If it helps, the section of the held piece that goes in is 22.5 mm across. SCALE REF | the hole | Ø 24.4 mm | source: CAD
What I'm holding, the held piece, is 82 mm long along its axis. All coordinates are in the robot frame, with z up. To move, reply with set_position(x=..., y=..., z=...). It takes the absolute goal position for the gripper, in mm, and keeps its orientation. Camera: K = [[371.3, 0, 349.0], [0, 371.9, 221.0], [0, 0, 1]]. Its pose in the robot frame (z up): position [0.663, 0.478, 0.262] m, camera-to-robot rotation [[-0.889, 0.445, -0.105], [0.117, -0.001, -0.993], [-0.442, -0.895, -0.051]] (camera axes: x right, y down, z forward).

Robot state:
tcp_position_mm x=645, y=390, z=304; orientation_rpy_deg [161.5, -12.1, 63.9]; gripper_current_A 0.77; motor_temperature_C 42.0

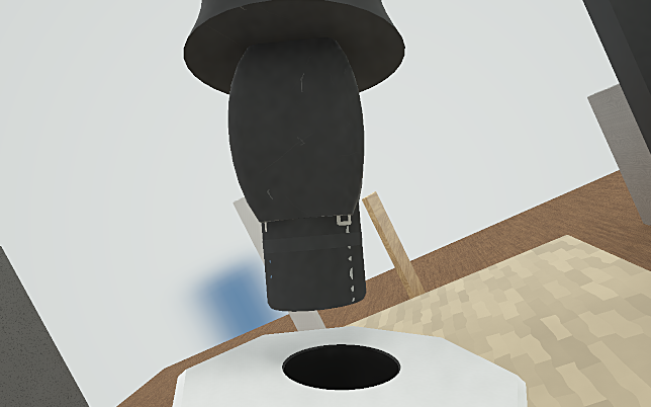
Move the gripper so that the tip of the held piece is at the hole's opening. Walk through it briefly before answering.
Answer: Now at x=645, y=390, z=304
Move by x=1, y=6, z=-13
x: 645 + 1 = 646
y: 390 + 6 = 396
z: 304 - 13 = 291
Answer: set_position(x=646, y=396, z=291)
